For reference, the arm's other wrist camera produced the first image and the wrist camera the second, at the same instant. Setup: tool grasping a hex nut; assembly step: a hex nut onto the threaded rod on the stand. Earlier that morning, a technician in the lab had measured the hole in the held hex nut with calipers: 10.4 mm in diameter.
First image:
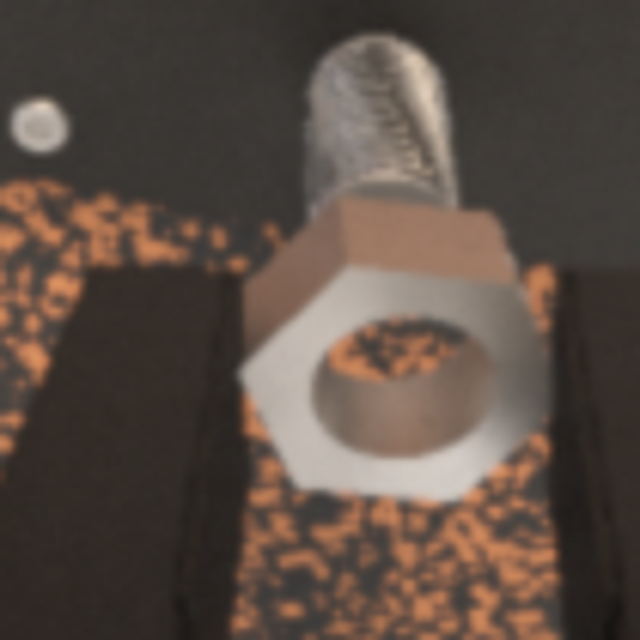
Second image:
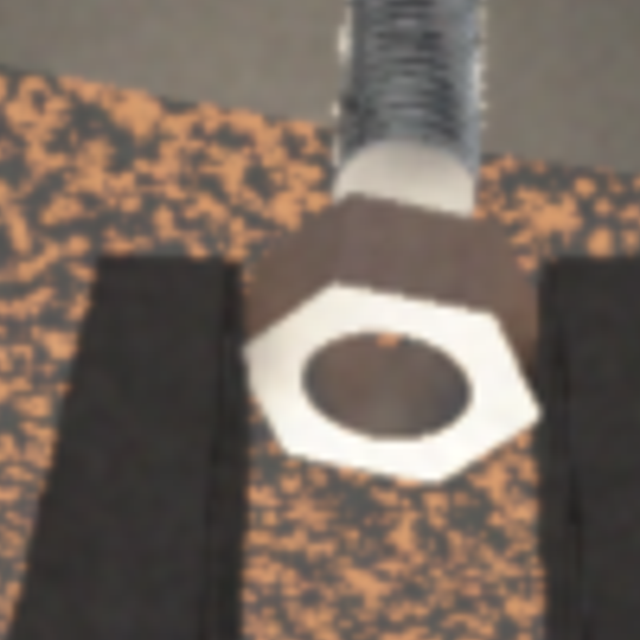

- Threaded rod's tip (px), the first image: (384, 237)
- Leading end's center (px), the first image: (389, 312)
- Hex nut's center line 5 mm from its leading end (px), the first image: (397, 356)
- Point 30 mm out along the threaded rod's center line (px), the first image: (401, 521)
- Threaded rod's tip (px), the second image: (405, 193)
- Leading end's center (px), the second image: (401, 289)
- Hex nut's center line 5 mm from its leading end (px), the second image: (392, 346)
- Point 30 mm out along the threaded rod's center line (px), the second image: (389, 547)
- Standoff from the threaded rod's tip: 9.1 mm
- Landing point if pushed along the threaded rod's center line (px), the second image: (405, 192)
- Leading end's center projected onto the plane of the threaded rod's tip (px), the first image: (384, 238)
